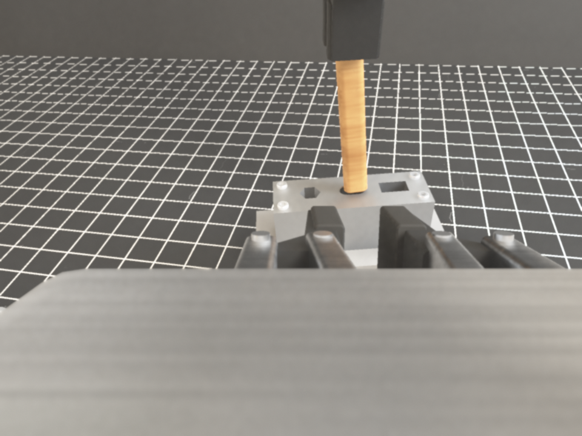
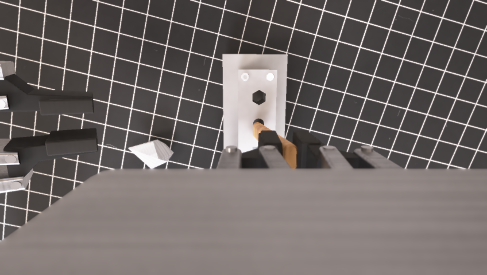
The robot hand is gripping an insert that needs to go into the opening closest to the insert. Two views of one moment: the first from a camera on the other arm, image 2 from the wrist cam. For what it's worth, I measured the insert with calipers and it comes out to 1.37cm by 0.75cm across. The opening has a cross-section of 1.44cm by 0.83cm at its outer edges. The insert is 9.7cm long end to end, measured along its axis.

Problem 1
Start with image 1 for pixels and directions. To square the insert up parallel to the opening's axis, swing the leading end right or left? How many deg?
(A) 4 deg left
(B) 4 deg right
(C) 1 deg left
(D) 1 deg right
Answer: A
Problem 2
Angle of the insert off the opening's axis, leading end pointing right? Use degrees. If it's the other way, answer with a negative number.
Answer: 4
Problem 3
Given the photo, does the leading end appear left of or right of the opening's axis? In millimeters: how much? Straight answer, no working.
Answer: 2.3 mm right
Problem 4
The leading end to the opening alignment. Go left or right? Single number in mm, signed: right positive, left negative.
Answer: -2.3
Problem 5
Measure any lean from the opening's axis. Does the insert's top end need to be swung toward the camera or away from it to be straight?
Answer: The top end needs to be swung toward the camera.
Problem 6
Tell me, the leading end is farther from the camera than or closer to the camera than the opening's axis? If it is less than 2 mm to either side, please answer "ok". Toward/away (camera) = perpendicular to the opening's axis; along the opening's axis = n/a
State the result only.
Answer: ok
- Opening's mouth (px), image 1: (351, 189)
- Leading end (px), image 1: (355, 189)
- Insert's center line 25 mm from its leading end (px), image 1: (353, 151)
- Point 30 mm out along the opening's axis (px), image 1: (353, 145)
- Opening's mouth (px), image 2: (258, 127)
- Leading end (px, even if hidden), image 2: (257, 130)
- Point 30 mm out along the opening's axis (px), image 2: (261, 135)
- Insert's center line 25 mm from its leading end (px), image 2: (262, 134)
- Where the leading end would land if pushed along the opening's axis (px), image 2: (257, 130)
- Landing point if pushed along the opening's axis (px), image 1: (355, 190)
